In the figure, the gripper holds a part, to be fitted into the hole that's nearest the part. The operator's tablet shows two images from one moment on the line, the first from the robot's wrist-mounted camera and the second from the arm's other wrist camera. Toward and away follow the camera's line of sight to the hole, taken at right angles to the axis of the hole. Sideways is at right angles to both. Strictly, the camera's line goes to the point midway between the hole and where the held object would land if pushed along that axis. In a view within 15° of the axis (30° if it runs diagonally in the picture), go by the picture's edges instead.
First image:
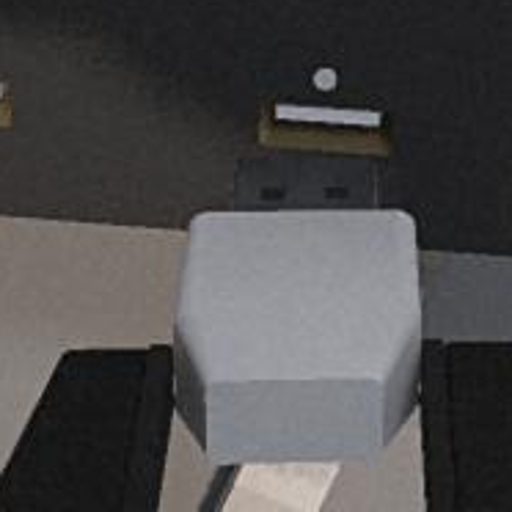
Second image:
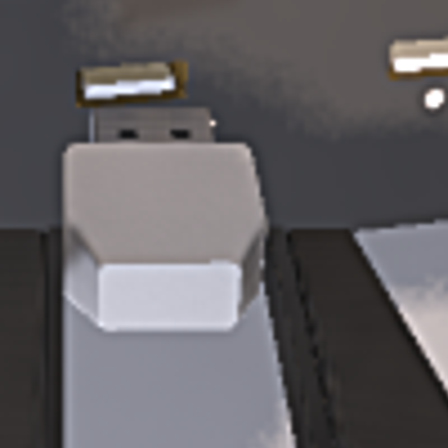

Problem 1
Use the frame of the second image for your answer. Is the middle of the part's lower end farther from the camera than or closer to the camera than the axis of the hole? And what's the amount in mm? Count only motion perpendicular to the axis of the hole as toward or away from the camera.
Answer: 0 mm

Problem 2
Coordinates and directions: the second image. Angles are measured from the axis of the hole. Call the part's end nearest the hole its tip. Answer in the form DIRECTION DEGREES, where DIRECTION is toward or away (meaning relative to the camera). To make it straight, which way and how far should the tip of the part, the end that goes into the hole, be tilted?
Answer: toward 5

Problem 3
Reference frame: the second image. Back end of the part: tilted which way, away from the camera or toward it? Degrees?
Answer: Toward the camera, 5°

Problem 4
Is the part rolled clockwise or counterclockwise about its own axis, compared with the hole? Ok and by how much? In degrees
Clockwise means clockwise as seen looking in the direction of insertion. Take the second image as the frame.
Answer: 1° clockwise

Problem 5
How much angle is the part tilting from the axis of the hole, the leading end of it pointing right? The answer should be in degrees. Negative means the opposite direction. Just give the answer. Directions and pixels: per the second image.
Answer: 9

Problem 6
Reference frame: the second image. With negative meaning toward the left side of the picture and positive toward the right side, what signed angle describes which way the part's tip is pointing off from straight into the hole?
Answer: +9°
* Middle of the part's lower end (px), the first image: (306, 179)
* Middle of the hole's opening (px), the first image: (325, 128)
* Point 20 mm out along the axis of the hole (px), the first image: (278, 252)
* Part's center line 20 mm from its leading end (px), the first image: (299, 327)
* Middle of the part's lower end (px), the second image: (150, 125)
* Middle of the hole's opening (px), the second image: (132, 84)
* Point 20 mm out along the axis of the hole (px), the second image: (176, 182)
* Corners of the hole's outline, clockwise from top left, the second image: (76, 70), (187, 60), (186, 98), (76, 108)
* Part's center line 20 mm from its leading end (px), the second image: (162, 232)
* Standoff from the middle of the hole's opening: 9 mm
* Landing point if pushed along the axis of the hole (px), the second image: (132, 84)
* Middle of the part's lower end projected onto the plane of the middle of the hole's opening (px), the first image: (325, 128)
